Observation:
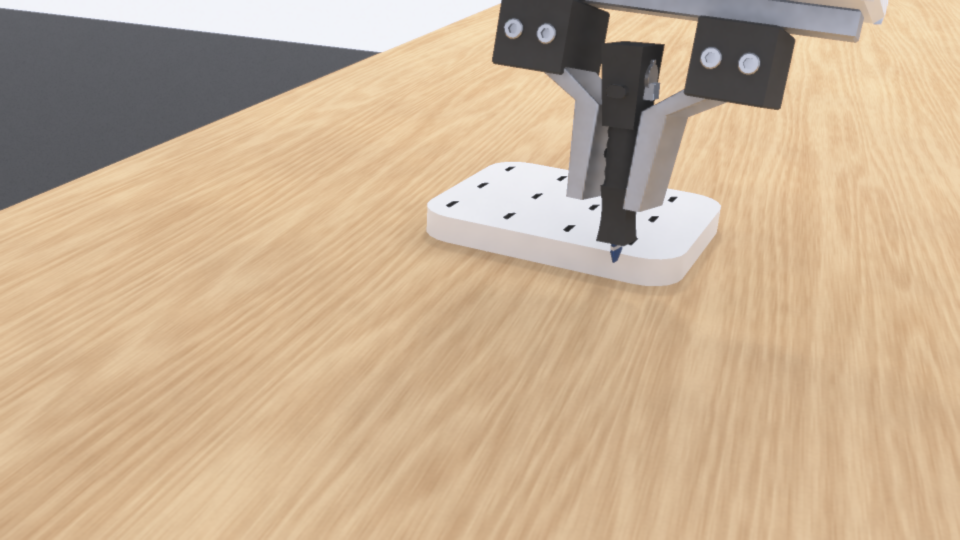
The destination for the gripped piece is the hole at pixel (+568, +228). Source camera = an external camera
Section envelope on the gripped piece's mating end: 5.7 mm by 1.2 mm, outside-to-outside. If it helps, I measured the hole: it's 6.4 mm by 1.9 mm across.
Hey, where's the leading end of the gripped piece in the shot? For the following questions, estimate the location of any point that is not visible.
(614, 261)
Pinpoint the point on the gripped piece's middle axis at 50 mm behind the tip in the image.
(632, 51)
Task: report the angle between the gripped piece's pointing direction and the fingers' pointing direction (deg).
8 degrees
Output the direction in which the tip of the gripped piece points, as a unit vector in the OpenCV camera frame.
[-0.04, 0.95, 0.30]
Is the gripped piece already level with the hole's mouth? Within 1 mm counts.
Yes
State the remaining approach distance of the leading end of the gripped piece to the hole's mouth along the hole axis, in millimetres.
0 mm
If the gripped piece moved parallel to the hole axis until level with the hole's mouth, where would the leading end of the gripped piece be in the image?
(614, 262)
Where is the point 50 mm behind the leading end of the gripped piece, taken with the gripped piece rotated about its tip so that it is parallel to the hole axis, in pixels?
(638, 54)
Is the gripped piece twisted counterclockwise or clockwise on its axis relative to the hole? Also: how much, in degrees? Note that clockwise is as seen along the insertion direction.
Clockwise, 6 degrees
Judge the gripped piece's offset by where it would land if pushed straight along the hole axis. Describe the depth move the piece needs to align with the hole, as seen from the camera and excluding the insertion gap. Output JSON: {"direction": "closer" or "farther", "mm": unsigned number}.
{"direction": "farther", "mm": 21}
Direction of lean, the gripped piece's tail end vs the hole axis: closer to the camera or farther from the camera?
Farther
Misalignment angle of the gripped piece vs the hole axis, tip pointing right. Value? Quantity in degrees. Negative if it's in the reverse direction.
1
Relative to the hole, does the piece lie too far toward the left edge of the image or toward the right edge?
It lies too far toward the right edge.
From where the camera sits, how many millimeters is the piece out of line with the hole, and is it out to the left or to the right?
12 mm, to the right
